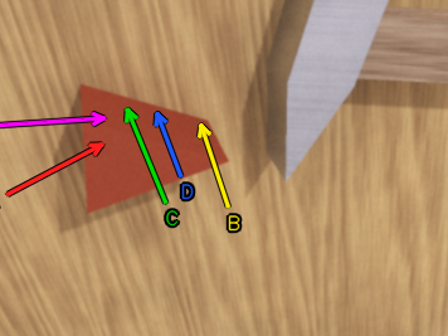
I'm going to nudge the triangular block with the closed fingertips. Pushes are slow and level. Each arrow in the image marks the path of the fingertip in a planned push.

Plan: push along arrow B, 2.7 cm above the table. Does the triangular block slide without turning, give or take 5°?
No
